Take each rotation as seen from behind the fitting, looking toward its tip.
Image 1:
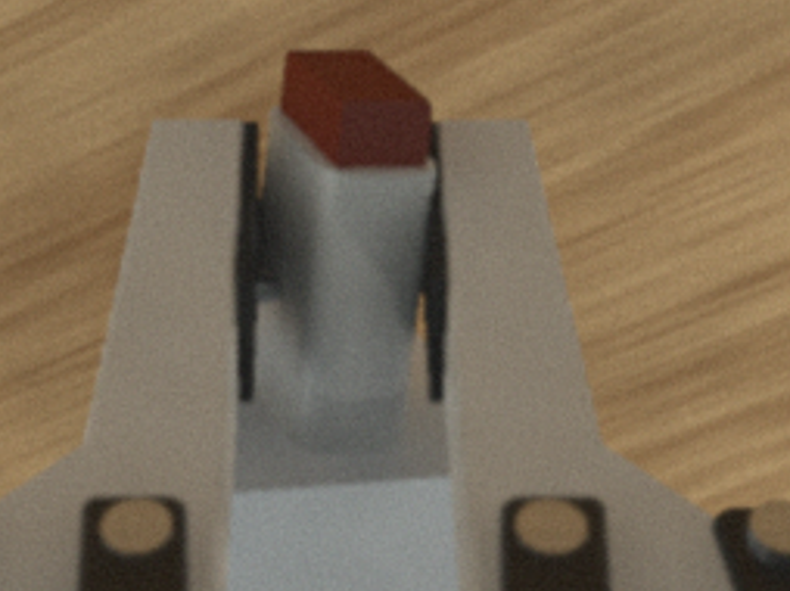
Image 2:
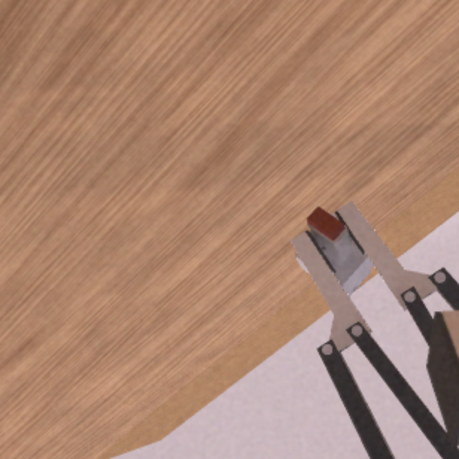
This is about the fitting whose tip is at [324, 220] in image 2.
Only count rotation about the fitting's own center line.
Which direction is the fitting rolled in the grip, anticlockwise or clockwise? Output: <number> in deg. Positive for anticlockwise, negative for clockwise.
-19
